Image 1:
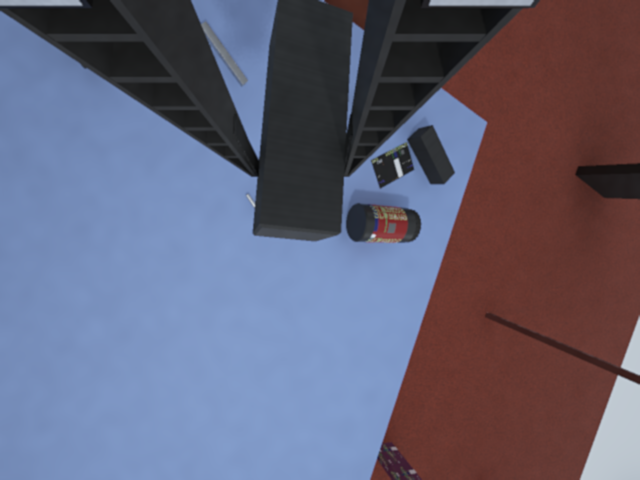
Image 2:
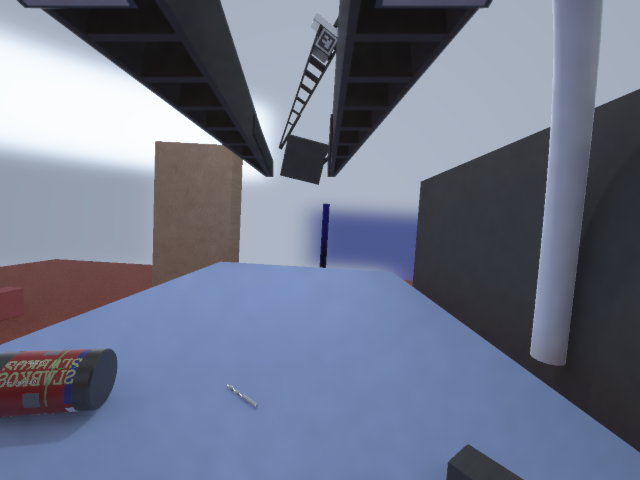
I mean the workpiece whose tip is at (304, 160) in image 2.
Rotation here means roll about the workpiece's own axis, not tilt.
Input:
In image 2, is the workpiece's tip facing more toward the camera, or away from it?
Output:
Toward

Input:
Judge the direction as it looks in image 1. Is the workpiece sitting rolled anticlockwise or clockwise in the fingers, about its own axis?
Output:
Clockwise
